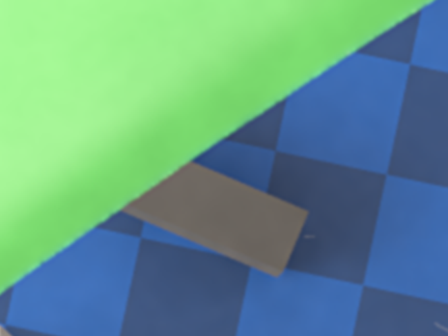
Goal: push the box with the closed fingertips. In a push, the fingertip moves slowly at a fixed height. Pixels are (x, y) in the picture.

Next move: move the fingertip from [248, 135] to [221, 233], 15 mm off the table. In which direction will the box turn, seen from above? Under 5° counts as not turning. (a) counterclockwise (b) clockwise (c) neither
b
